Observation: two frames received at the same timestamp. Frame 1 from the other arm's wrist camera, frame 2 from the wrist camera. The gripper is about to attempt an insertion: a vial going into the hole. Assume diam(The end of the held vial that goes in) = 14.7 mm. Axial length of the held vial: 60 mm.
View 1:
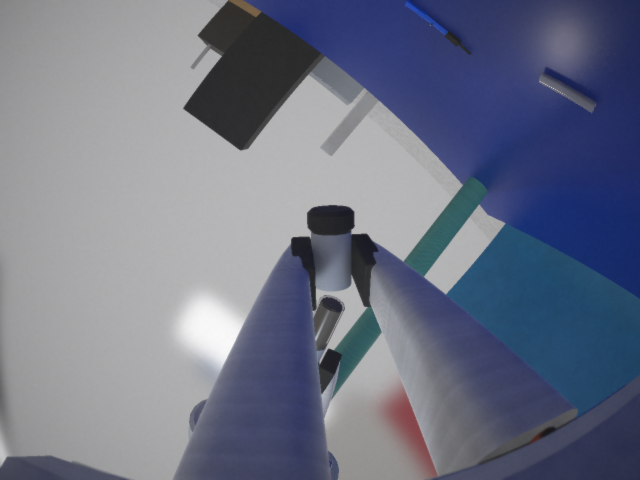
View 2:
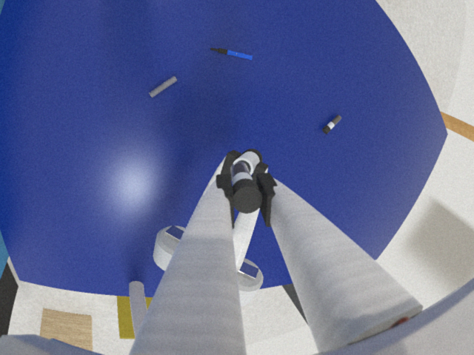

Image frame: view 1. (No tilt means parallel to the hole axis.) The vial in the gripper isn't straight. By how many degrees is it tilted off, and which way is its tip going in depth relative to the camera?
5°, tip toward the camera

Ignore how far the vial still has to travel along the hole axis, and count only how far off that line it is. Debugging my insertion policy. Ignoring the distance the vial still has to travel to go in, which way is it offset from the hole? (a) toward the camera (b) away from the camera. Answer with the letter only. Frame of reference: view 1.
b

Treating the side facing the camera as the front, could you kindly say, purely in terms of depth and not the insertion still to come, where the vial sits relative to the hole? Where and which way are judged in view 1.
Behind it

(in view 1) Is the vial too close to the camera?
No.

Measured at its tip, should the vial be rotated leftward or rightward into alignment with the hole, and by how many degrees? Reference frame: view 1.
Leftward, 21°
